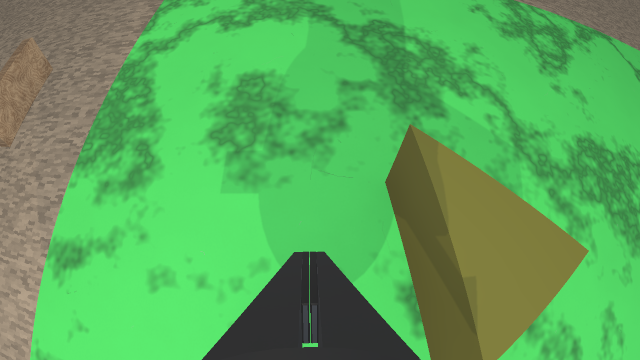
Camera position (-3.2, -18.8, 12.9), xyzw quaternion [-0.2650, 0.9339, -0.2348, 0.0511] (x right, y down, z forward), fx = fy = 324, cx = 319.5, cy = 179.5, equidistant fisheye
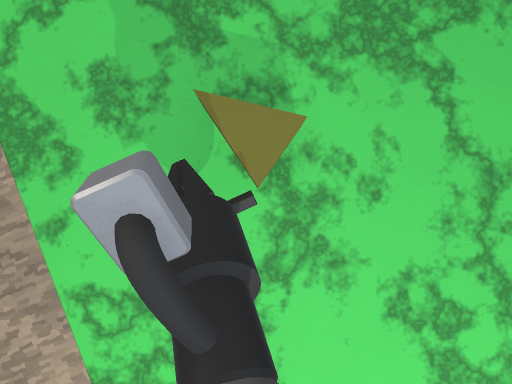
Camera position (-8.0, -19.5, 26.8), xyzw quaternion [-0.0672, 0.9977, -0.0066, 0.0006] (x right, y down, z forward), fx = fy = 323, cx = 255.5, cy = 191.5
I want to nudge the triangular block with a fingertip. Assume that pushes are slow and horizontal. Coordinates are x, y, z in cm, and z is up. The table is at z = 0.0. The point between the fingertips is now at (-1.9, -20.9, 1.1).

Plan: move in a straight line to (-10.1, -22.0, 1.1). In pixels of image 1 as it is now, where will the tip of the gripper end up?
(502, 340)

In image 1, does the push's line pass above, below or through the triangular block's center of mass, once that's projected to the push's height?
Below it

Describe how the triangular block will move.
It slides, and turns counterclockwise by about 40° (seen from above).

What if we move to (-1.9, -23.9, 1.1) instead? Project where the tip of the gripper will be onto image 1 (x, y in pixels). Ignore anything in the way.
(349, 206)
